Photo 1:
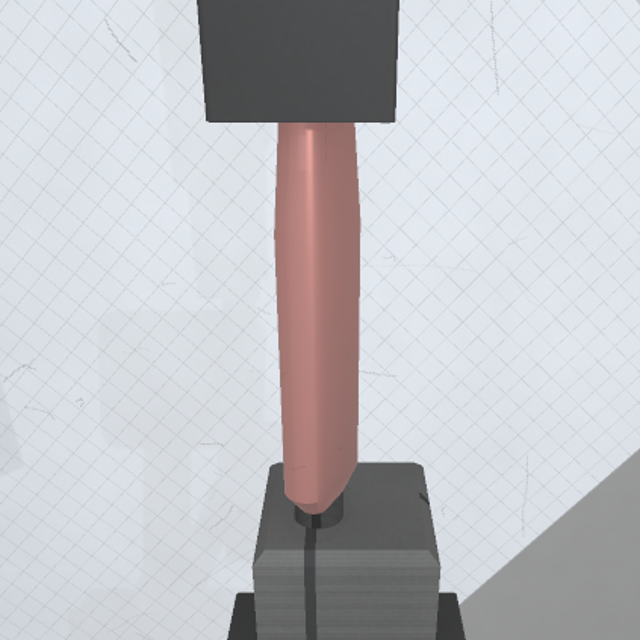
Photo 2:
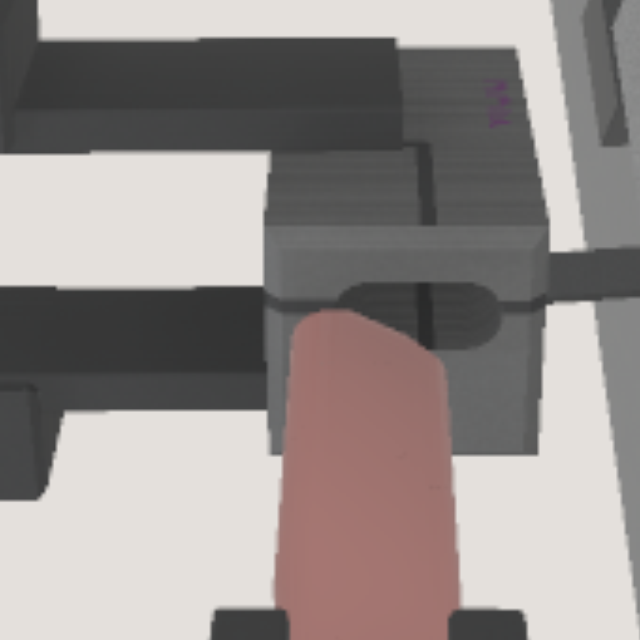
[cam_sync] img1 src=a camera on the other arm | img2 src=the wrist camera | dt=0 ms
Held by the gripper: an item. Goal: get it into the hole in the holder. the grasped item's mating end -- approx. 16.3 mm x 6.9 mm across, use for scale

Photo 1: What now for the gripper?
Twist the item 26.4° anticlockwise, as seen from its rear end. Shift the item 0.5 mm to the left and 4.9 mm further from the camera. Then guide it straight in.
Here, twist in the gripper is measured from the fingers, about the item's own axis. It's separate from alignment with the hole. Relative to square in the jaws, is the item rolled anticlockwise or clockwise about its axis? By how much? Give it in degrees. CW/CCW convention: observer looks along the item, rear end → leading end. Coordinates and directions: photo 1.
26.4° clockwise
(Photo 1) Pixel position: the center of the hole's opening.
(319, 497)
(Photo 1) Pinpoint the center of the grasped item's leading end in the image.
(322, 497)
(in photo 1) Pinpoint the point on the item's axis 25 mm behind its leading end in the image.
(320, 350)
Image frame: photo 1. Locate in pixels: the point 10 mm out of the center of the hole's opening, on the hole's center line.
(318, 445)
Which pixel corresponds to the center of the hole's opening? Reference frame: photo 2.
(417, 316)
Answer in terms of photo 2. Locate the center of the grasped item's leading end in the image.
(369, 338)
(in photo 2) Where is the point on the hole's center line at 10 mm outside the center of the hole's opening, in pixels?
(420, 368)
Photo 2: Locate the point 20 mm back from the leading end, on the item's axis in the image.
(369, 452)
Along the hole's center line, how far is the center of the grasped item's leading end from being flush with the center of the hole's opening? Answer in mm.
3.4 mm
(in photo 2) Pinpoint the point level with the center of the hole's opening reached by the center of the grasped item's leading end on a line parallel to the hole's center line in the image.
(369, 322)
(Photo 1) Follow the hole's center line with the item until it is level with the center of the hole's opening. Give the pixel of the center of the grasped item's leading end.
(323, 514)
